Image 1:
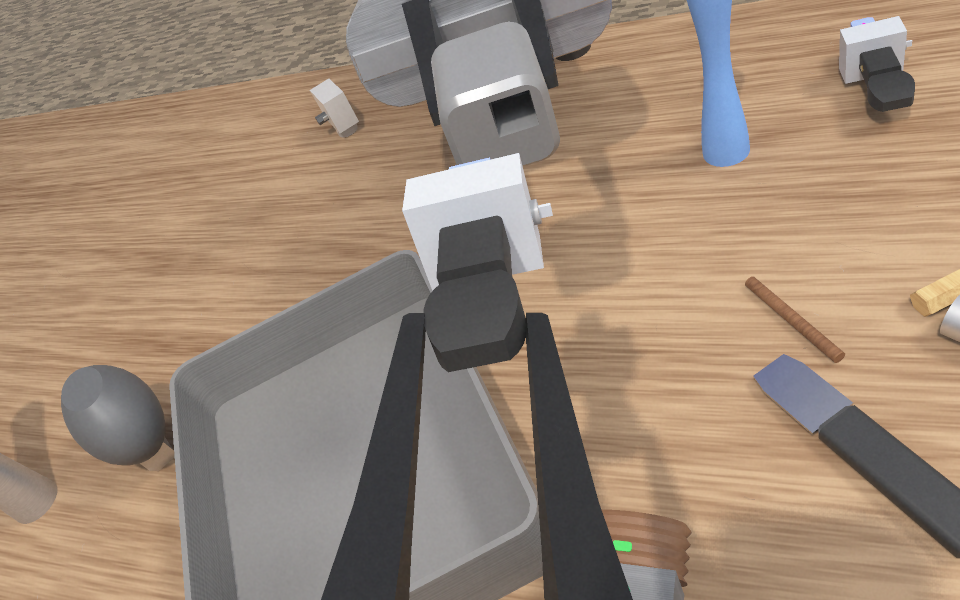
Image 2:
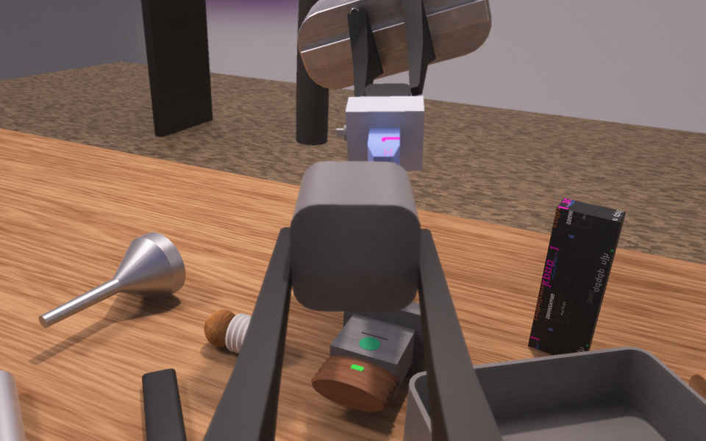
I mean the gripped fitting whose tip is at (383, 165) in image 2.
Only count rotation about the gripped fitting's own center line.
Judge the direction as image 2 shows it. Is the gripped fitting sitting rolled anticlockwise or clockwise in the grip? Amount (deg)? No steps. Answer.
Clockwise, 14.6 deg
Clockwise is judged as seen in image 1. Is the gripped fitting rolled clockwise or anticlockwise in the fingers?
Anticlockwise
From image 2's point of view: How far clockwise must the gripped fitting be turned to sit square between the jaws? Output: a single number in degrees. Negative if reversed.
-14.6
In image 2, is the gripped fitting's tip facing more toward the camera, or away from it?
Toward
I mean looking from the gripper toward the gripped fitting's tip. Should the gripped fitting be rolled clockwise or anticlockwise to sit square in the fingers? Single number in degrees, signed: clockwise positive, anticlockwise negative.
14.6
